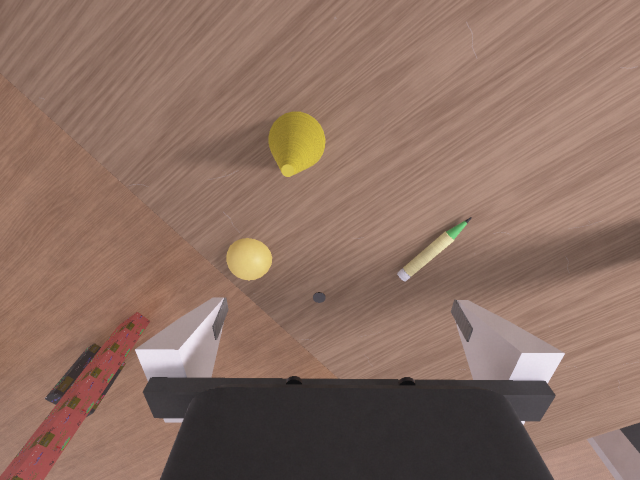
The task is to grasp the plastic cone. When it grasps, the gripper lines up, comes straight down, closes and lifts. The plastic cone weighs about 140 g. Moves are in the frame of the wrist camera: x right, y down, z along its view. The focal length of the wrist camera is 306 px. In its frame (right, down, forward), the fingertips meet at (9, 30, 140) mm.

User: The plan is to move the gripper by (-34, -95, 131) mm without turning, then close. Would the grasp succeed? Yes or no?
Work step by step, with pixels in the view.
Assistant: Open fingertips: (234, 165) and (350, 166)
Their height above the table: 102 mm
Way in: clear.
The fingers overlap it by 14 mm from their tips.
Width at the pads: 17 mm
Once gripped, the pads press on it about 15° from head-on.
Weight: about 140 g
Center of mass: (294, 148), 1 mm horizontally from the middle of where it's gripped
The pads can hold that.
Answer: Yes

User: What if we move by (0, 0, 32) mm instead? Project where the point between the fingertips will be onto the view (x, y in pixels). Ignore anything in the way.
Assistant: (336, 292)

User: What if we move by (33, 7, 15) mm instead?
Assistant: (404, 313)

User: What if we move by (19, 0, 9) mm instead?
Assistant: (378, 300)
